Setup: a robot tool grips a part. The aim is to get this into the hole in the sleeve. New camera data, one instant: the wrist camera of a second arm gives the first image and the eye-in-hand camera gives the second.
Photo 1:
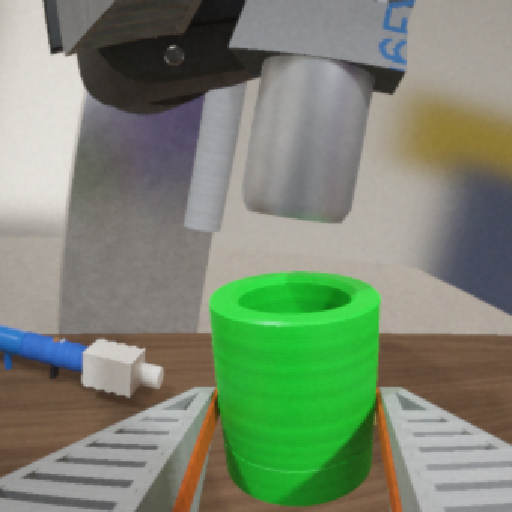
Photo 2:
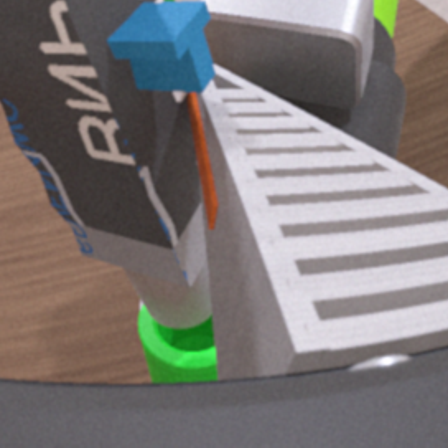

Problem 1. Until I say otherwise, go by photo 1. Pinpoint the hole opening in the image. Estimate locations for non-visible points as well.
x=294, y=292
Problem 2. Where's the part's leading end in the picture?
x=294, y=215
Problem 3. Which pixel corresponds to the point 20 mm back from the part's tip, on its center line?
x=316, y=86
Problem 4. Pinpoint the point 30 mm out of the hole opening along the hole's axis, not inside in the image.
x=293, y=89
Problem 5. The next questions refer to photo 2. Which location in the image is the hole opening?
x=194, y=318
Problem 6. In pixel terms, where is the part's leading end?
x=186, y=299
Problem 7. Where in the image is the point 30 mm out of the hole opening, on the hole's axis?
x=184, y=234
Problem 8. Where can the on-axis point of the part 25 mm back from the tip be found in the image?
x=151, y=225
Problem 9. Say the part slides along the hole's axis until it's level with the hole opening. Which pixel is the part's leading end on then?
x=189, y=326
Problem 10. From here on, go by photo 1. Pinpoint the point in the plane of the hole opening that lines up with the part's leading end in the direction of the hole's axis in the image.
x=295, y=287
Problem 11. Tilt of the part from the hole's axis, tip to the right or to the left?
left
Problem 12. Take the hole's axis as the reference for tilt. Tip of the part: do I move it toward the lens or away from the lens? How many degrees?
Away from the lens, 5°
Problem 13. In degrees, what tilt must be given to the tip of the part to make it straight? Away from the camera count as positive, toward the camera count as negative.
+5°
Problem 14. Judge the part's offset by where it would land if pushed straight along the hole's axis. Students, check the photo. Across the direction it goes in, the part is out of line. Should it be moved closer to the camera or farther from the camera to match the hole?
Closer
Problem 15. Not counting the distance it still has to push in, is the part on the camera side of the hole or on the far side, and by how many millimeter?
On the far side, 2 mm.
